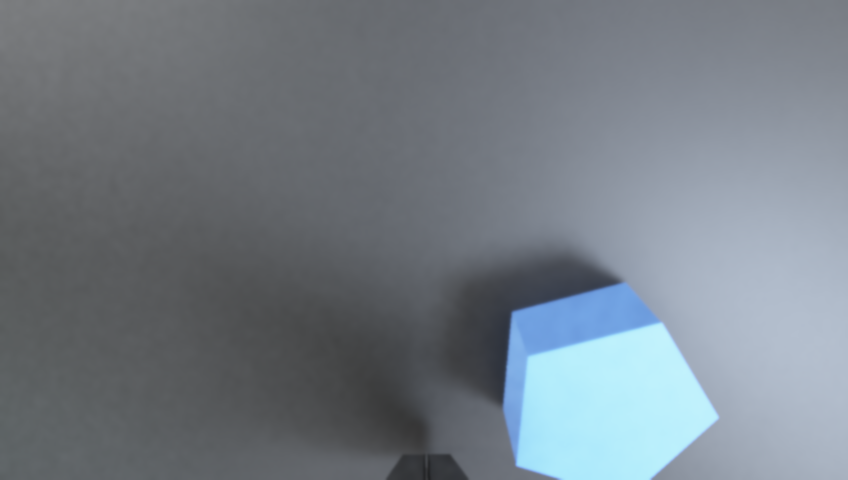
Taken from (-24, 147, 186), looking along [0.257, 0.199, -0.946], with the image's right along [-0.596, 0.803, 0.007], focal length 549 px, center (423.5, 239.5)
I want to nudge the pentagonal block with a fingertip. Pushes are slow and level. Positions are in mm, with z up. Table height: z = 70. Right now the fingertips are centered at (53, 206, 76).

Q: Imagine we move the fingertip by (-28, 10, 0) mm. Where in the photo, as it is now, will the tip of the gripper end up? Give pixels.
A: (529, 410)

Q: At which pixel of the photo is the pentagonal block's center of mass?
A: (595, 387)

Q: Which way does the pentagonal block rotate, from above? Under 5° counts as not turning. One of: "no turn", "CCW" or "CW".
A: no turn
